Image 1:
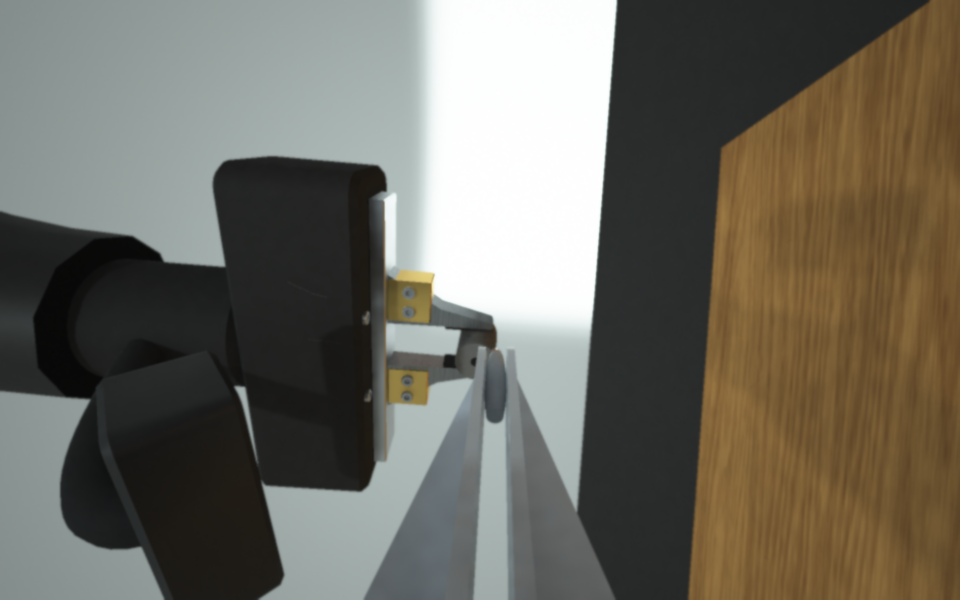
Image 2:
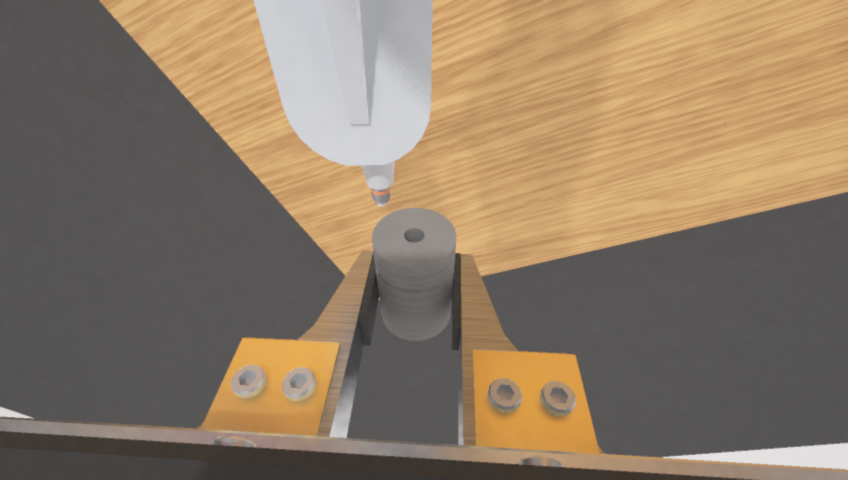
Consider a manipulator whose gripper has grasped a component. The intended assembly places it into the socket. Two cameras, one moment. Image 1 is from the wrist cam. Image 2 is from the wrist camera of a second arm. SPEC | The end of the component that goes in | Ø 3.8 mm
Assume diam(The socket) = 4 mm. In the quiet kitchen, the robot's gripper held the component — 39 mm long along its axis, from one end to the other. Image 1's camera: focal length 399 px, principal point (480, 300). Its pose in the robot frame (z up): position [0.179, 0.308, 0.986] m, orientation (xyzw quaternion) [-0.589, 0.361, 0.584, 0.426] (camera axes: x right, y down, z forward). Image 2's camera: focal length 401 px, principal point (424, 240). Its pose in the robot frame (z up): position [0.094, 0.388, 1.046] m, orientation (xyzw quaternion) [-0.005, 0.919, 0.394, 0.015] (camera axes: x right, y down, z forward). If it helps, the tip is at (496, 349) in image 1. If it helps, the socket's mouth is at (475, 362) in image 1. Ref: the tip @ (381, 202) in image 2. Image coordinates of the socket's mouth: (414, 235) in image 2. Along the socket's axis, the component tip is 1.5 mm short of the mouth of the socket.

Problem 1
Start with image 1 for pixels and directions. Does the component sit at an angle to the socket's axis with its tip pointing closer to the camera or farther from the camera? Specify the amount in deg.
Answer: 0.2 deg closer
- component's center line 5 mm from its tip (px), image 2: (379, 183)
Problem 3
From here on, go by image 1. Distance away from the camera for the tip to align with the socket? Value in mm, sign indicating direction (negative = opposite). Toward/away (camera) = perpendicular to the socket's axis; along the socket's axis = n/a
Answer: 7
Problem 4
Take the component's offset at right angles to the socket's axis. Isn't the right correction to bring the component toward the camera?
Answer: No
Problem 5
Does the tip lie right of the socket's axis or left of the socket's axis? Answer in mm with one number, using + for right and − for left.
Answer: 8
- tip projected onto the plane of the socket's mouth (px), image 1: (496, 347)
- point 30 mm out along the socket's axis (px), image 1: (470, 410)
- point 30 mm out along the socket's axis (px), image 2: (410, 81)
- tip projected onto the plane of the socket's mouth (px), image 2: (382, 208)
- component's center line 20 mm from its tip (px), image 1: (495, 379)
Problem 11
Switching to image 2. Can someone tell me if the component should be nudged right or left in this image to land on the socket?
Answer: It should be nudged right.
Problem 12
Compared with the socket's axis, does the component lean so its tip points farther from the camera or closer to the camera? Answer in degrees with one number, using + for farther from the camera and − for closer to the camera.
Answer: 0.0
